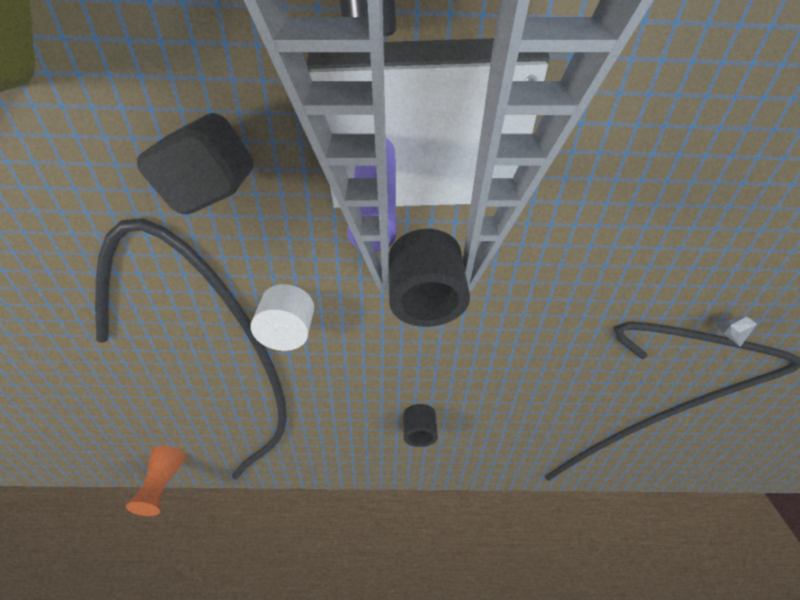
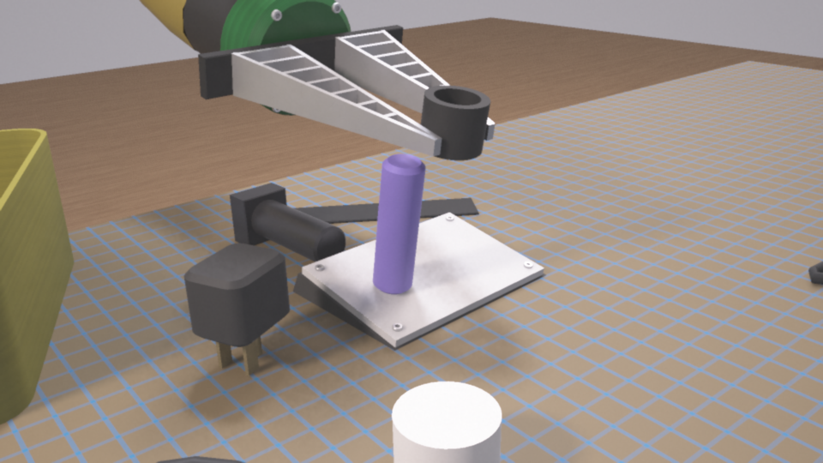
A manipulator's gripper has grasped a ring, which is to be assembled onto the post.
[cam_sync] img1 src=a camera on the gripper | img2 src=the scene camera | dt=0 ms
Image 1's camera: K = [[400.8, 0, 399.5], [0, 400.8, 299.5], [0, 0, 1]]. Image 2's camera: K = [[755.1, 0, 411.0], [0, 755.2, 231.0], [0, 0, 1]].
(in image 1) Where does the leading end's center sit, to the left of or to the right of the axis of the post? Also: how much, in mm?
19.0 mm right

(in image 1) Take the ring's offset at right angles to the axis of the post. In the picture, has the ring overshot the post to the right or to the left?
It has overshot to the right.

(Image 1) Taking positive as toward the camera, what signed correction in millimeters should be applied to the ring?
+6.0 mm

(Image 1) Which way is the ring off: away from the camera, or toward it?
away
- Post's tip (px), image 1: [371, 237]
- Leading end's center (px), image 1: [424, 256]
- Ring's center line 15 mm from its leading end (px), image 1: [428, 287]
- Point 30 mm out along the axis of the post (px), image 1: [368, 300]
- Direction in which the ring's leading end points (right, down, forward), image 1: [-0.03, -0.75, 0.66]
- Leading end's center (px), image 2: [450, 147]
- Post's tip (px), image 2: [404, 161]
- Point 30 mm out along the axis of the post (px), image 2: [411, 89]
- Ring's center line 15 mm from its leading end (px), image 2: [455, 112]
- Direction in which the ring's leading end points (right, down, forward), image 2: [-0.11, 0.87, 0.49]
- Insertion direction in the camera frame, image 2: [-0.09, 0.86, 0.50]
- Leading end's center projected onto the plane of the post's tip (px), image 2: [448, 156]
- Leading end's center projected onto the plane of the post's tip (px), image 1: [424, 249]
